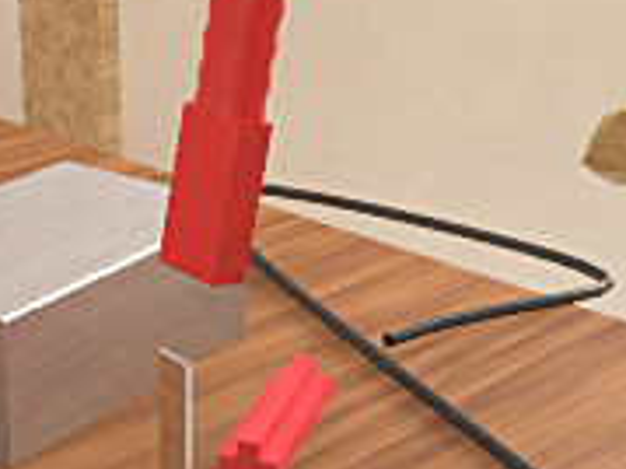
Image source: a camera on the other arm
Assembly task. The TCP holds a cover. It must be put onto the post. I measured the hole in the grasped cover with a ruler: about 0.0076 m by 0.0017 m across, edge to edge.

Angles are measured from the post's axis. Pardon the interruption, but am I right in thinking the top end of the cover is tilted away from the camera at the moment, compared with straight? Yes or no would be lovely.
Yes
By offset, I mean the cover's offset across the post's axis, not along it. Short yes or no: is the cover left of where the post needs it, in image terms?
No
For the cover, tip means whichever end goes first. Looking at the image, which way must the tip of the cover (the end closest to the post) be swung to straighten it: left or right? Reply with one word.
right
